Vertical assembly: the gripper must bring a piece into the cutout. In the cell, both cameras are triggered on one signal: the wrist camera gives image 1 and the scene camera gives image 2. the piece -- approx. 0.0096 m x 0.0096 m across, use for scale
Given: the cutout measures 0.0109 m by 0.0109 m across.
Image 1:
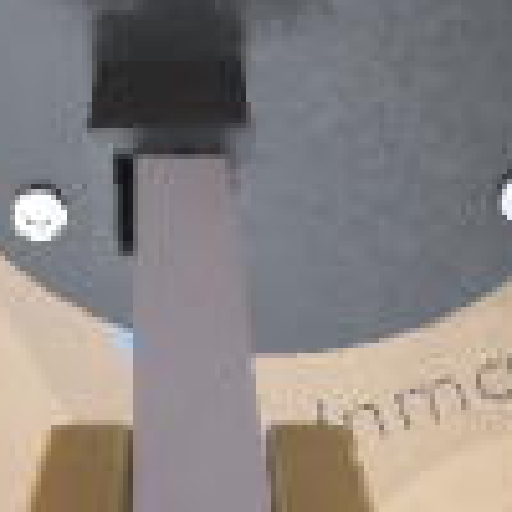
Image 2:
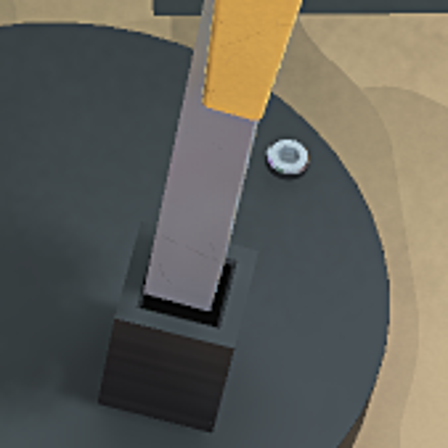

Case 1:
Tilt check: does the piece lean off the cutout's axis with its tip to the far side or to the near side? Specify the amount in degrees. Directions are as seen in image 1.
0°
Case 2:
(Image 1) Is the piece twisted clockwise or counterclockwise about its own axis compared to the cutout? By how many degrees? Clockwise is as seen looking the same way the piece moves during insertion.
2° clockwise
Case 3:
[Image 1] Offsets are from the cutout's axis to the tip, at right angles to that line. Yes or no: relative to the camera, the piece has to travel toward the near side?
No
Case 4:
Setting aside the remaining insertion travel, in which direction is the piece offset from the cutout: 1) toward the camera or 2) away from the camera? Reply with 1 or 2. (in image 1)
1
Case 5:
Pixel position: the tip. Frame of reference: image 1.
(181, 197)
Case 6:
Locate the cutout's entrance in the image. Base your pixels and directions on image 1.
(171, 202)
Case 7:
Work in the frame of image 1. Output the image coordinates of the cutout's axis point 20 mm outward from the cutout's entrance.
(169, 280)
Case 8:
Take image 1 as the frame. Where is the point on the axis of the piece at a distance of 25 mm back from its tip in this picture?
(186, 296)
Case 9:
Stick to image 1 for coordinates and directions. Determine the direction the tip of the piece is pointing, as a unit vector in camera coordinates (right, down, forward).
[-0.06, -0.31, 0.95]
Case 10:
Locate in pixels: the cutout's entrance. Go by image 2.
(187, 284)
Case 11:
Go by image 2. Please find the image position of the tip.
(184, 275)
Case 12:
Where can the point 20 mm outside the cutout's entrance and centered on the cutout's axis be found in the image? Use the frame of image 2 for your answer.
(205, 203)
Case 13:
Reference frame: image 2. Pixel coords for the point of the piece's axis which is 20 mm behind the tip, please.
(203, 192)
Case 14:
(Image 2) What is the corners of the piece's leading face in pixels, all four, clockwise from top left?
(160, 240), (225, 258), (209, 311), (143, 293)
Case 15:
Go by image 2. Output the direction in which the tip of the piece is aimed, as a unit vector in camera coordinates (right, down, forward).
[-0.07, 0.61, 0.79]
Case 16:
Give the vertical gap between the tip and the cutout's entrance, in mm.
0
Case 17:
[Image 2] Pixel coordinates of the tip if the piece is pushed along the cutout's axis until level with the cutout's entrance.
(184, 276)
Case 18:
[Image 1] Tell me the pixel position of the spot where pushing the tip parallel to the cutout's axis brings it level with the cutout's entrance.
(181, 196)
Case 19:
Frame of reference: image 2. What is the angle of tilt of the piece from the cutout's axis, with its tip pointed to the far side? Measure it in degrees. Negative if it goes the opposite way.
-1
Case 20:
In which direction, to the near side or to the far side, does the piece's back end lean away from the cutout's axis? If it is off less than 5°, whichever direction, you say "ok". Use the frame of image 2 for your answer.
ok
